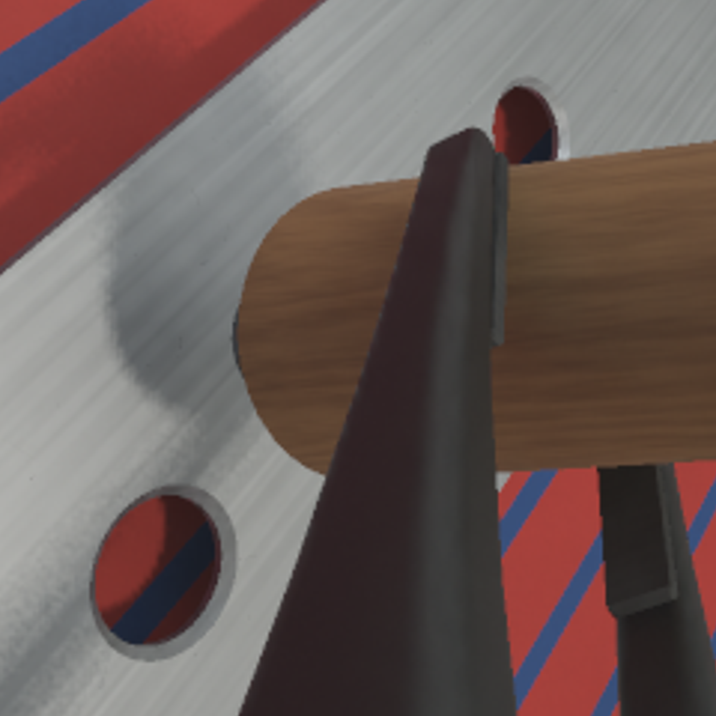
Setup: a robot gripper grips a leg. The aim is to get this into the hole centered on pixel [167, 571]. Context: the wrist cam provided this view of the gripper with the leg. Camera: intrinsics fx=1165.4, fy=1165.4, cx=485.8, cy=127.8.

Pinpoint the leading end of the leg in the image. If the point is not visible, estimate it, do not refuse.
(286, 337)

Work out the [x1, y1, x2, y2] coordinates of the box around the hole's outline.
[101, 496, 228, 648]

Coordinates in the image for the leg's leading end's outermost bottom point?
(276, 400)

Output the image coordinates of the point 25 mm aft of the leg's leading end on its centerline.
(429, 324)

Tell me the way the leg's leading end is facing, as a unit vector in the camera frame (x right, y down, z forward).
[-0.70, 0.18, 0.69]

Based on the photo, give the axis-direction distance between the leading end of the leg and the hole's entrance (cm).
1.15

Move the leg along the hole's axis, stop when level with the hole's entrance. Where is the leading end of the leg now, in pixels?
(229, 335)

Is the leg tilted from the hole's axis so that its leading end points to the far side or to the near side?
Far side

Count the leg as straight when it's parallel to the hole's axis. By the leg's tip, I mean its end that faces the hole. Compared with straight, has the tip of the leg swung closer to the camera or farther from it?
farther

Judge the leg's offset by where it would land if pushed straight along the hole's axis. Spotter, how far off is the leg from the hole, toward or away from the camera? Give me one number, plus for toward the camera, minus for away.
-1.7 mm

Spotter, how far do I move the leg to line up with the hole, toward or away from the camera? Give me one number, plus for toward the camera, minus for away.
+1.7 mm

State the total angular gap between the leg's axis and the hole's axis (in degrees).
5

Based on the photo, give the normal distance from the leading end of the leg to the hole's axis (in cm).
2.76
